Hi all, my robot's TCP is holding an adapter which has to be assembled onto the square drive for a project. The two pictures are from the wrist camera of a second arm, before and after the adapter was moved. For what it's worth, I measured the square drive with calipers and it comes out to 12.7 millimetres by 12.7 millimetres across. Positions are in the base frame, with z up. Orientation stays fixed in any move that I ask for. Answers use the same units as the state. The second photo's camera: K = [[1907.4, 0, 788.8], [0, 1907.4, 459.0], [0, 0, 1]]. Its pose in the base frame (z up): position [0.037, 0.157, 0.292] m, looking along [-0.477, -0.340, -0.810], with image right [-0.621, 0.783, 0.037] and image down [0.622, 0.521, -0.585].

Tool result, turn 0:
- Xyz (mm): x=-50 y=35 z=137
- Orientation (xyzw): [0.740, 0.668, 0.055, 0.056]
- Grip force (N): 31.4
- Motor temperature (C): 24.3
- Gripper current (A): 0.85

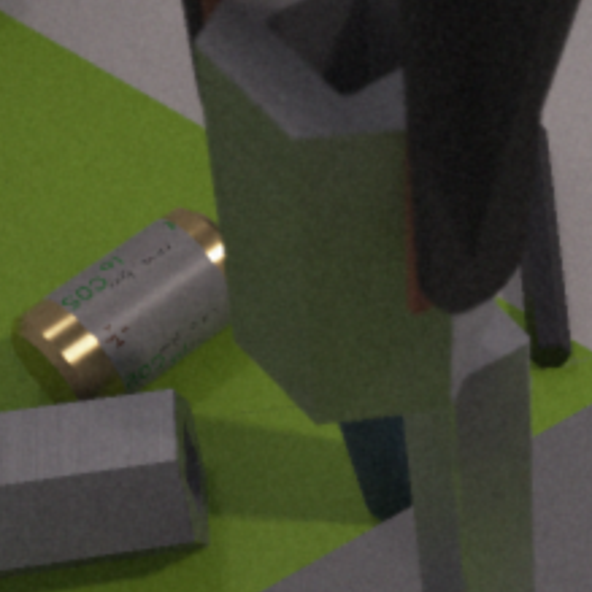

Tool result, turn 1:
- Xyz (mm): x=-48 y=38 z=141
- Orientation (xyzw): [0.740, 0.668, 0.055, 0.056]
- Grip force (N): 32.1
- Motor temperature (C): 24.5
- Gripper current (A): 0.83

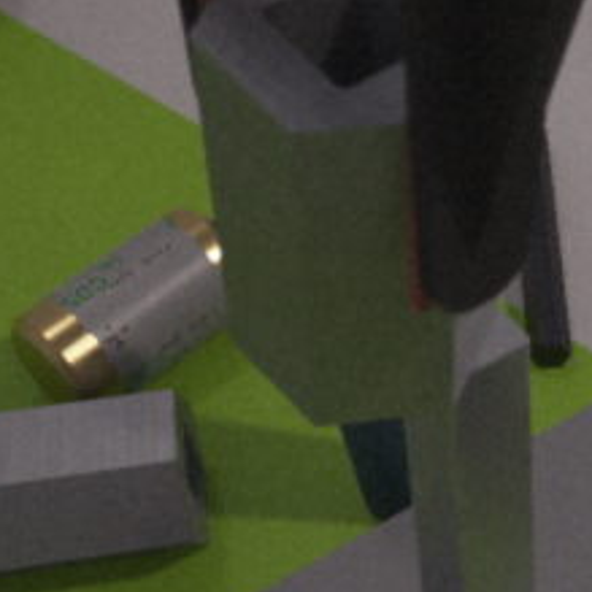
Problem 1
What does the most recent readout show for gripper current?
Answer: 0.83 A
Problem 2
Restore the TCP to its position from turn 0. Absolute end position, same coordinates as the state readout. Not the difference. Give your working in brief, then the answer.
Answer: Now at x=-48 y=38 z=141
Move by x=-2 y=-3 z=-4
x: -48 - 2 = -50
y: 38 - 3 = 35
z: 141 - 4 = 137
=> x=-50 y=35 z=137
